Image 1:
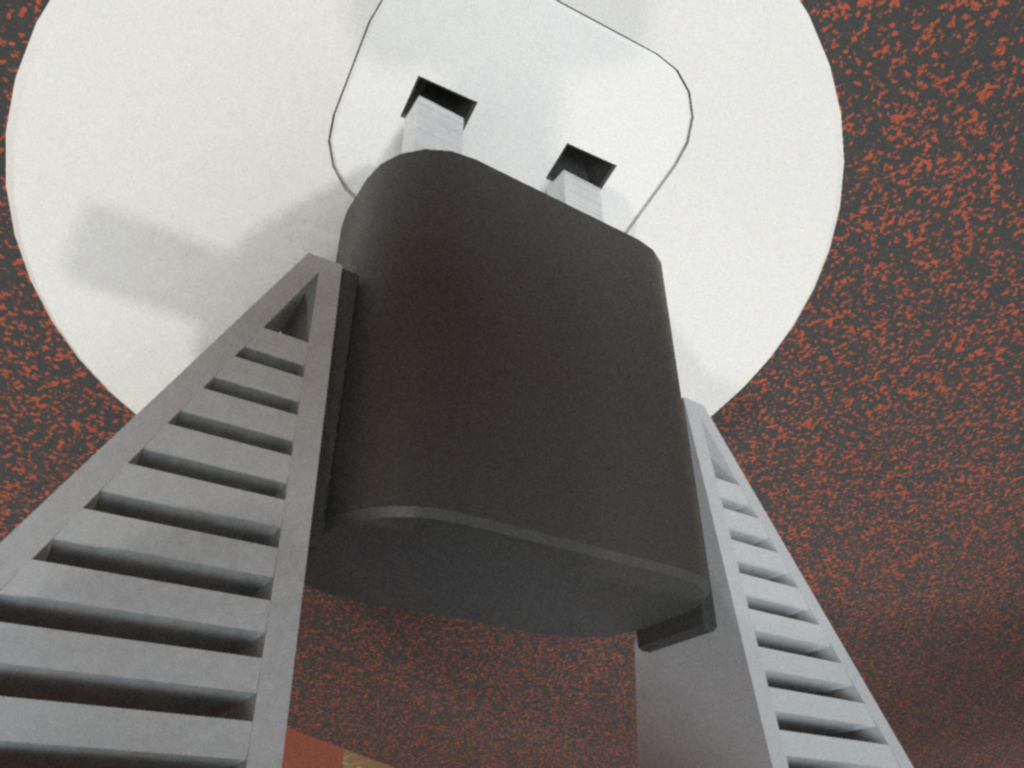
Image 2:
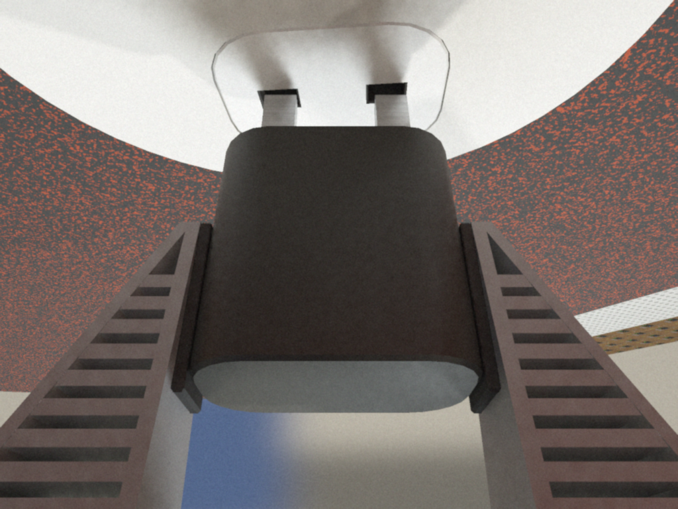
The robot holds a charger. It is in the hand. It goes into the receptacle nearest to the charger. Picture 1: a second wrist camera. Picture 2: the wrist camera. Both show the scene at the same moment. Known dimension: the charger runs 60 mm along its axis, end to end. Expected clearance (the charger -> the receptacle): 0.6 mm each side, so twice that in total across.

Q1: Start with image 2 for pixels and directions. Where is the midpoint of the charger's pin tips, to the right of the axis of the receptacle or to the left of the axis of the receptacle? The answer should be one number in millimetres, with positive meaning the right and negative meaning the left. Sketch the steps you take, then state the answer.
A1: Tip at (335, 101), receptacle at (332, 96)
Gap along the axis ≈ 2.0 mm
Pushed straight in, it lands at (335, 93)
Its miss has a component of 3.0 px to the right
Scale that way ≈ 4.87 px/mm
Offset = 3.0 / 4.87 = 0.6 mm
So: 0.6

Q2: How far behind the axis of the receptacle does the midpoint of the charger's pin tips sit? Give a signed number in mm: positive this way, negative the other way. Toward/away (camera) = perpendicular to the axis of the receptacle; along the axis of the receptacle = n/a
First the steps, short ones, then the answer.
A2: Image 2: tip at (335, 101), receptacle at (332, 96)
Image 1: tip at (507, 152), receptacle at (513, 142)
Let g be the gap along the axis, d the offset away from image 2's camera, and s the offset to the right in image 2
s ≈ 0.6 mm
In image 2 it looks 1.0 mm out along the axis: 0.78 g + 0.63 d = 1.0
In image 1 it looks 1.2 mm out along the axis: 0.49 g - 0.65 d - 0.59 s = 1.2
Solving: g = 2.0 mm, d = -0.9 mm
So: -0.9

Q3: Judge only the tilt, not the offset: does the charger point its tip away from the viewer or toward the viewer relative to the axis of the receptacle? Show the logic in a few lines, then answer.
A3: If it were straight, the charger would be seen about 51° from end-on
It's seen about 40° from end-on
Its rear end leans 51 - 40 = 11° toward the viewer, so its tip points away from the viewer
So: Away

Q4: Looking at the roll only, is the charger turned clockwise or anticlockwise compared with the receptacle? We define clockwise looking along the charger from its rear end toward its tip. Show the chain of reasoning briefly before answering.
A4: Across its tip, its midline runs from (266, 101) to (405, 101)
Matched to the receptacle, that would run from (266, 105) to (405, 97)
So it's rolled about 4° clockwise
So: Clockwise
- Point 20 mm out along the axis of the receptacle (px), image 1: (530, 226)
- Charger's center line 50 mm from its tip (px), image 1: (507, 491)
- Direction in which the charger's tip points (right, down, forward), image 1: [0.00, -0.83, 0.56]
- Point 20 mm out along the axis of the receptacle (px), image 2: (333, 181)
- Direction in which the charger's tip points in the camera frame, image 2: [0.00, -0.83, 0.56]
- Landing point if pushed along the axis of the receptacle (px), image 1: (505, 145)

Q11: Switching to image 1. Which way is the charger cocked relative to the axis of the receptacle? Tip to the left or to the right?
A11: Right

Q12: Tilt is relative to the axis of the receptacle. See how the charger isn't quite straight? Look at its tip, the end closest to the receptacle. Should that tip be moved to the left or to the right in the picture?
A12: Left
